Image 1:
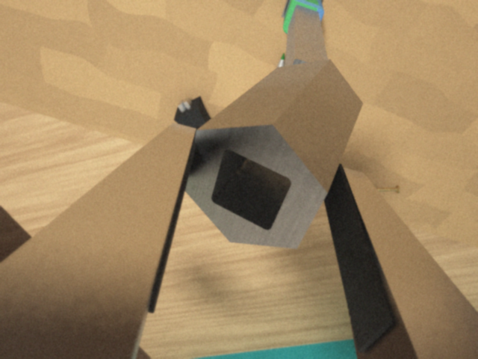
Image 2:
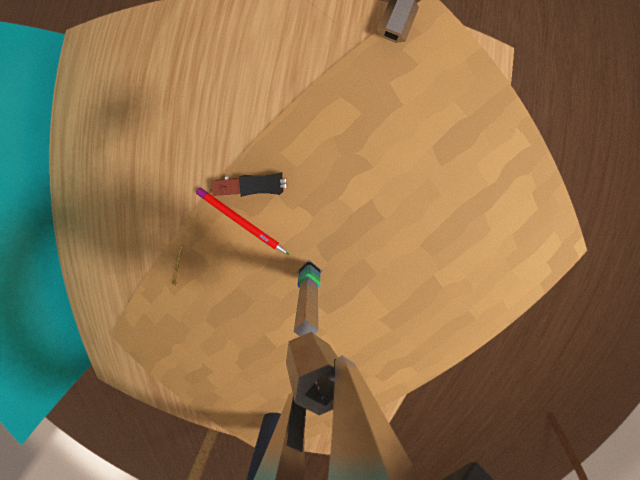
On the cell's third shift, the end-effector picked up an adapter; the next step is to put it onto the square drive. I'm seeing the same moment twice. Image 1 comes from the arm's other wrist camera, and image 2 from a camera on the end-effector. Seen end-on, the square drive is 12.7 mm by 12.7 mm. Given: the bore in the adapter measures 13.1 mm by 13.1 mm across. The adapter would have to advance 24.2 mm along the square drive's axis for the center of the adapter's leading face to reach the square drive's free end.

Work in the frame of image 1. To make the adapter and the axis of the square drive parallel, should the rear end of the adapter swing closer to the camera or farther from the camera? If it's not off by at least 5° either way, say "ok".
Farther
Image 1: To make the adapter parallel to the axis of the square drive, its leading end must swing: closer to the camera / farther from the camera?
Closer
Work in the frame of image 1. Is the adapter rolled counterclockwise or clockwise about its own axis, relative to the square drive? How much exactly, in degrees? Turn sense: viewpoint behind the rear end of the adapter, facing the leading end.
Counterclockwise, 1°
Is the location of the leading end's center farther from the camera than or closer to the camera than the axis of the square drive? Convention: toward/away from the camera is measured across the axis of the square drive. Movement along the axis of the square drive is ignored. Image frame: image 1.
Closer
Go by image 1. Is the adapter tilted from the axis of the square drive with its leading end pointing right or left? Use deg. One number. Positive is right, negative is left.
15
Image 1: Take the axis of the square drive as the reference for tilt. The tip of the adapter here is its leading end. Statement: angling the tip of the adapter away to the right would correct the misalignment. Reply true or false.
false
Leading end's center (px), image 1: [309, 108]
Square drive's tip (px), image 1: [305, 81]
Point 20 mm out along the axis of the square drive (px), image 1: [306, 107]
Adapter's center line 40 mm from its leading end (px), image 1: [258, 177]
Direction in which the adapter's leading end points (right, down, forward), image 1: [0.40, -0.49, 0.77]
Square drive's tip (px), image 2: [305, 330]
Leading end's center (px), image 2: [307, 353]
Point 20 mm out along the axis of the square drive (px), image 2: [304, 347]
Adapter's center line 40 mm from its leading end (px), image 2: [321, 385]
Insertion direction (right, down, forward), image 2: [-0.01, -0.23, 0.97]
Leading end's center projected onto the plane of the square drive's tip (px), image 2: [308, 332]
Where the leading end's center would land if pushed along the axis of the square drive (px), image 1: [307, 75]
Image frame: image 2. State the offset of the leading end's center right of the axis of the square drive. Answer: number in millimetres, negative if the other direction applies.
1.7
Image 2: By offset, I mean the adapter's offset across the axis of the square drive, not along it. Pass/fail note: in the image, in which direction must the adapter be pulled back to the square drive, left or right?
Left
